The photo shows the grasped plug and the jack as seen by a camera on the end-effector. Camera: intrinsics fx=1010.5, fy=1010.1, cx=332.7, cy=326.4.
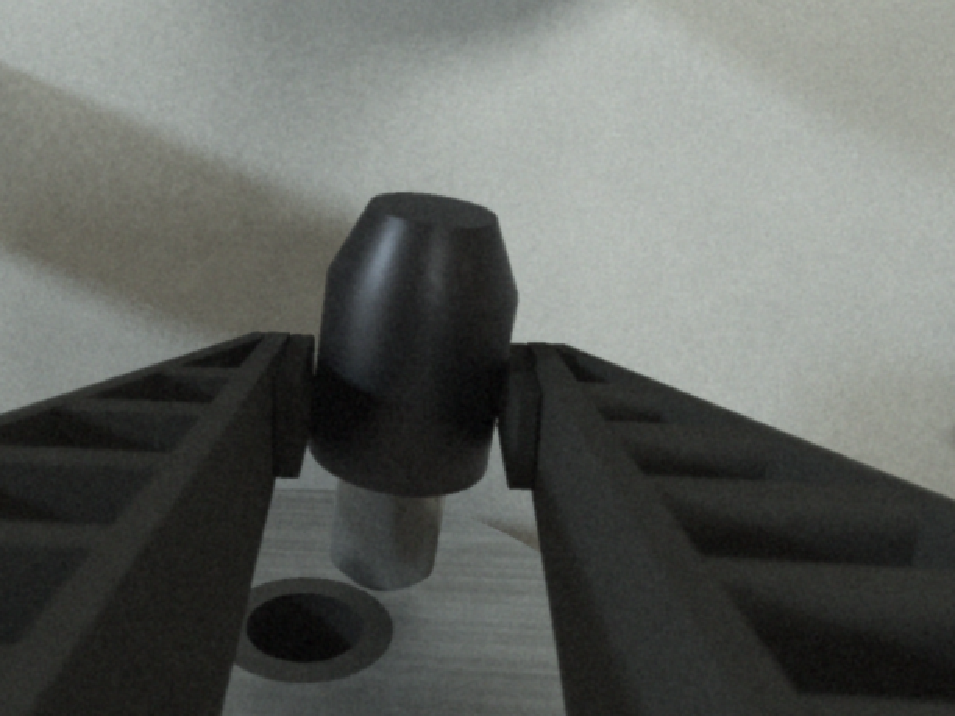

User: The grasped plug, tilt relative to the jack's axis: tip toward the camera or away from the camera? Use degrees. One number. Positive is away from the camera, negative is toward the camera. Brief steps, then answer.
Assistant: Tip at [379, 568]
30 mm back along its center line: [420, 297]
If it were straight, that would be at [387, 290]
The difference has a component of 4.9 px toward the camera
At about 3.03 px/mm, that's 4.9 / 3.03 = 1.6 mm
Its back end leans asin(1.6 / 30) = 3° that way, so its tip points away from the camera
=> 3
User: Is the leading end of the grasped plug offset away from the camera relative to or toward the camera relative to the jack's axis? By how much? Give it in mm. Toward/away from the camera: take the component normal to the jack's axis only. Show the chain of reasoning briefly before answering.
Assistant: Tip at [379, 568], jack at [304, 626]
Gap along the axis ≈ 3.1 mm
Pushed straight in, it lands at [378, 594]
Its miss has a component of 33.0 px away from the camera
Scale that way ≈ 5.66 px/mm
Offset = 33.0 / 5.66 = 5.8 mm
=> away, 5.8 mm
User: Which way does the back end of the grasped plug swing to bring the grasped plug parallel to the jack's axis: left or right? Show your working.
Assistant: Tip at [379, 568]
30 mm back along its center line: [420, 297]
If it were straight, that would be at [387, 290]
The difference has a component of 31.5 px right
At about 10.68 px/mm, that's 31.5 / 10.68 = 2.9 mm
Its back end leans asin(2.9 / 30) = 6° that way, so its tip points left
=> left
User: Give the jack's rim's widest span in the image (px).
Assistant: 118 px
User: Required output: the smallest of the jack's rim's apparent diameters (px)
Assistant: 70 px
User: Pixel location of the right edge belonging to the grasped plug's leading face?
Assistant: [416, 572]
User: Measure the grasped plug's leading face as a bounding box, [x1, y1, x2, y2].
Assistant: [342, 547, 415, 591]
